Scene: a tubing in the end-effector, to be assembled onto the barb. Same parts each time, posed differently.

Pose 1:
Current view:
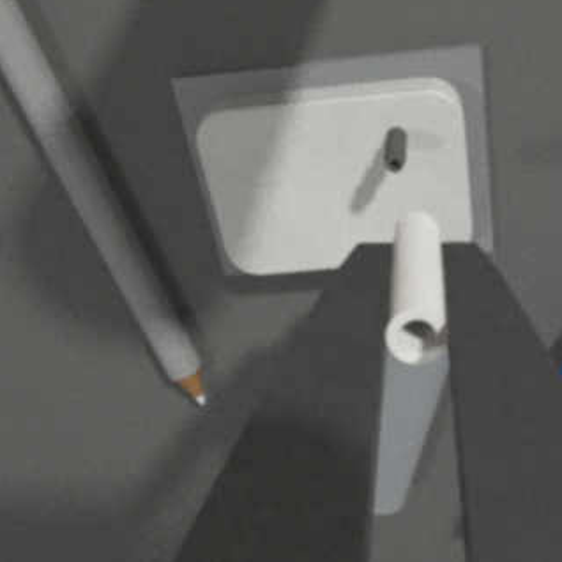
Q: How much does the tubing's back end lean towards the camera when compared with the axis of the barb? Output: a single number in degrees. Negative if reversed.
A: +10
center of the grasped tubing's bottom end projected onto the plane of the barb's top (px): (416, 185)
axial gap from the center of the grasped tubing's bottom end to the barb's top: 21 mm

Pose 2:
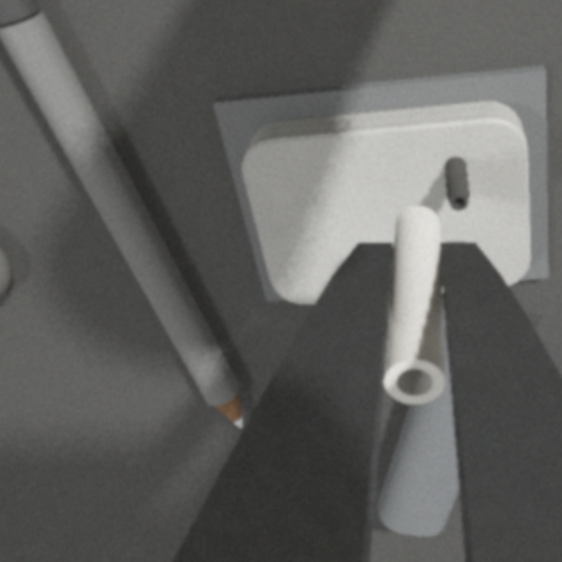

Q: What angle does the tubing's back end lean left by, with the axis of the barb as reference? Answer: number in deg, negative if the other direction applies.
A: +1

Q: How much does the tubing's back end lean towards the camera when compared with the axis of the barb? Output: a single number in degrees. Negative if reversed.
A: +1
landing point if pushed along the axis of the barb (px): (417, 206)
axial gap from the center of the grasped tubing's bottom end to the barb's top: 7 mm

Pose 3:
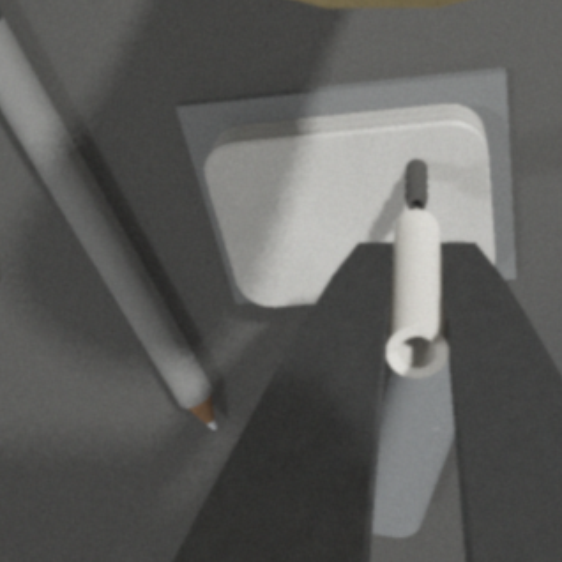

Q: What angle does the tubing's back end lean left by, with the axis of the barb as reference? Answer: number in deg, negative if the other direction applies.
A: 0

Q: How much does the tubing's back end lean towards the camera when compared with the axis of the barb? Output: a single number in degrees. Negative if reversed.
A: +9
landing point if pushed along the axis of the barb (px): (416, 209)
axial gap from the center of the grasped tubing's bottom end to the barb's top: 8 mm

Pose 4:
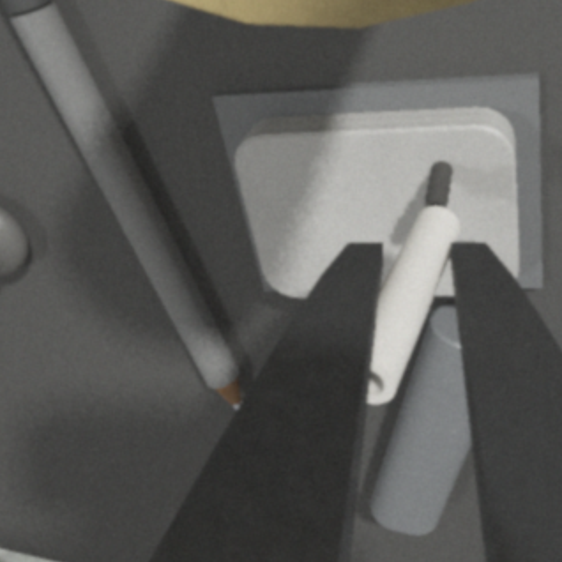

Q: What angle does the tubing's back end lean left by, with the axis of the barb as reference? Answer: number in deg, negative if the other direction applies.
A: +9

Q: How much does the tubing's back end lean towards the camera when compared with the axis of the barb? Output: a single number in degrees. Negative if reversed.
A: -2
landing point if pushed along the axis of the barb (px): (441, 207)
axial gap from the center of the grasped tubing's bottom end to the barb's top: 7 mm

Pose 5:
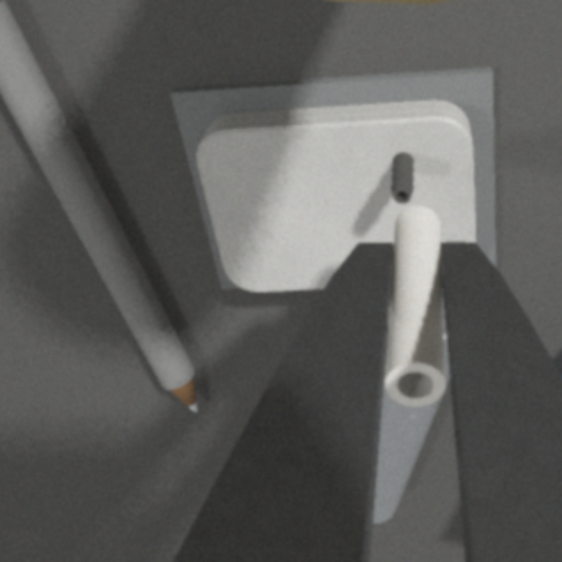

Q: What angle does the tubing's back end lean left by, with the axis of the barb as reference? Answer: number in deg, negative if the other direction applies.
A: 0

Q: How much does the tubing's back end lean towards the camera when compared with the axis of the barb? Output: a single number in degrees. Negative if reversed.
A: 0
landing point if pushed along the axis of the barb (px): (417, 190)
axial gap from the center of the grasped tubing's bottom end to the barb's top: 14 mm

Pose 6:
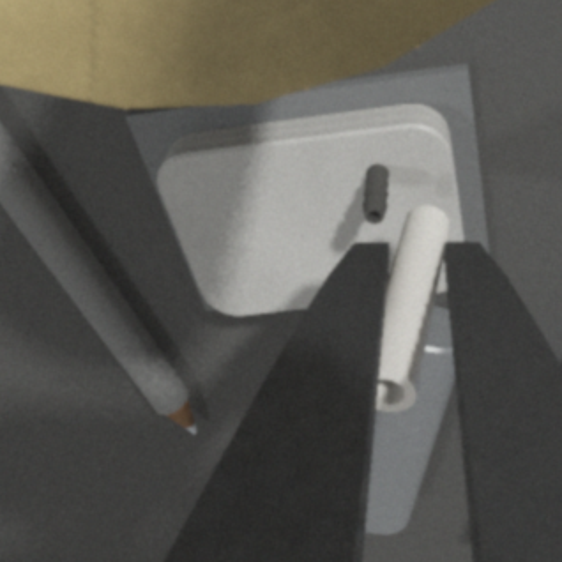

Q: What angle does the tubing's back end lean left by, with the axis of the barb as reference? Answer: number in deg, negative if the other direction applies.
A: +9

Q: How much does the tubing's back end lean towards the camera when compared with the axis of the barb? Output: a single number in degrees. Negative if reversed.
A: -1
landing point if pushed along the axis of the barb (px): (427, 221)
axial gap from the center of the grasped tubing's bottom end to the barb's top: 1 mm

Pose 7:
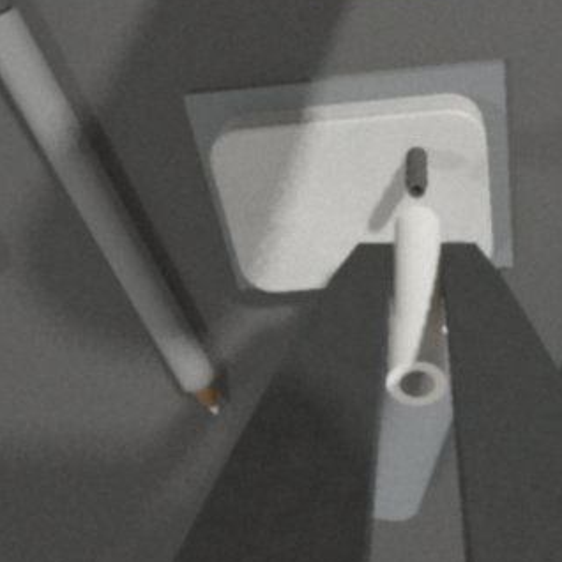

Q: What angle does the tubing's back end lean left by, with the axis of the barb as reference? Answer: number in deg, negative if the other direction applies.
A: 0

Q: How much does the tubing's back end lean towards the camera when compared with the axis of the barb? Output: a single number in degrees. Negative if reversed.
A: 0
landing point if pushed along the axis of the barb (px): (416, 190)
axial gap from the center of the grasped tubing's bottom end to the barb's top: 14 mm
